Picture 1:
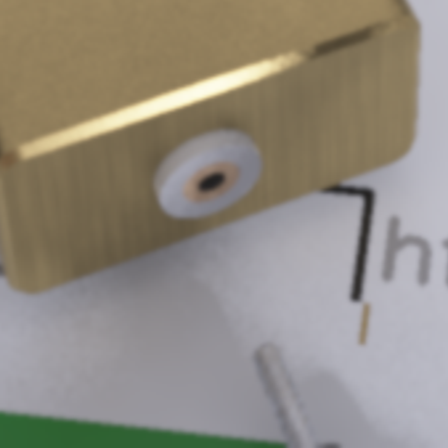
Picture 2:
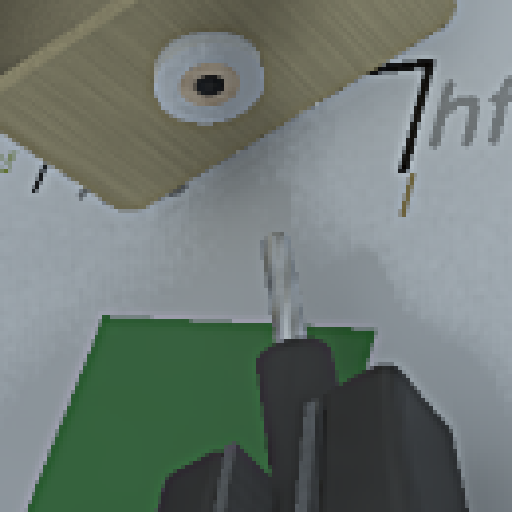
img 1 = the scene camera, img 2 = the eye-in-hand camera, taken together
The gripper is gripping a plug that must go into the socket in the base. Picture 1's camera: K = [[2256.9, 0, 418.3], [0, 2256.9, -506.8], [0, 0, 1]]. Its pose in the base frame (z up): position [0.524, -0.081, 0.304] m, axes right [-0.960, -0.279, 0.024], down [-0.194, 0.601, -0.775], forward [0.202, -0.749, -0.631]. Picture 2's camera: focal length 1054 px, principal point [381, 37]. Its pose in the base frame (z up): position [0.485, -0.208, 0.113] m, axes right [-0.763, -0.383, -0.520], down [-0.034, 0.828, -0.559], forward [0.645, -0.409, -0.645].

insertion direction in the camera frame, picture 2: [-0.20, -0.66, 0.73]
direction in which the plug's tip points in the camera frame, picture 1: [-0.41, -0.58, 0.70]
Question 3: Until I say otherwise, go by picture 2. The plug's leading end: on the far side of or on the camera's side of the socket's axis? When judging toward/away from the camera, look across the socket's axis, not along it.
far side
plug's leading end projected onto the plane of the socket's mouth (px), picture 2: [257, 127]
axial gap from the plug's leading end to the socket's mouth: 20.6 mm
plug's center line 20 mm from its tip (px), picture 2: [296, 373]
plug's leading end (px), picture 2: [275, 239]
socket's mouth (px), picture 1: [211, 182]
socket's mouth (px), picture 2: [209, 85]
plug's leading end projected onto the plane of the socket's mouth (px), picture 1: [212, 228]
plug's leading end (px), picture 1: [263, 349]
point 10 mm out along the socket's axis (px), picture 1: [236, 239]
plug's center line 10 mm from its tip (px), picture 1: [290, 413]
